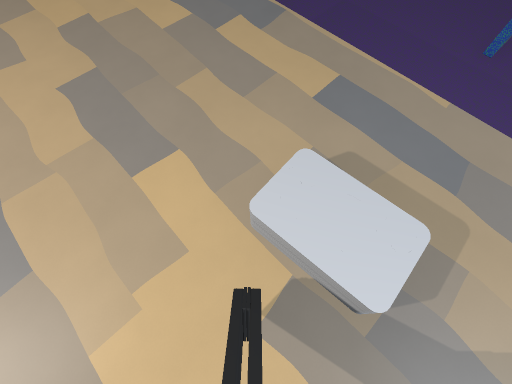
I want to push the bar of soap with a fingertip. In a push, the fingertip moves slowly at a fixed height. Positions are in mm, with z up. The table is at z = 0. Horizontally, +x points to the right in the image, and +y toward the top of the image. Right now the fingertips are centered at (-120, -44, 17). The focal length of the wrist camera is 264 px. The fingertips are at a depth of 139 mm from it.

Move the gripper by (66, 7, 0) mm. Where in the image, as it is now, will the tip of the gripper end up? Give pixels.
(370, 287)

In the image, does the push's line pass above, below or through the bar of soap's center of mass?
Below it

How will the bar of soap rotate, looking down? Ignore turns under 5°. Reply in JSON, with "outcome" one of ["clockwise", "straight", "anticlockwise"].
{"outcome": "anticlockwise"}

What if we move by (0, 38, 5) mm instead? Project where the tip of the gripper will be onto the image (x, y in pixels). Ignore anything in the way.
(248, 230)
